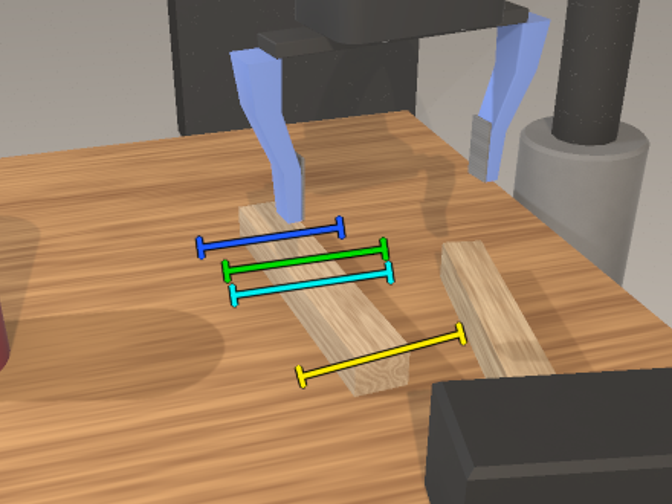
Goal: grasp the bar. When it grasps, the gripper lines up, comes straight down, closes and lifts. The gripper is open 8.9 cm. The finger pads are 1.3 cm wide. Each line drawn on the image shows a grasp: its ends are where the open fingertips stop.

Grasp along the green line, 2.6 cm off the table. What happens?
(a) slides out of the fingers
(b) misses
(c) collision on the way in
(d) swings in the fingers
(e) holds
b
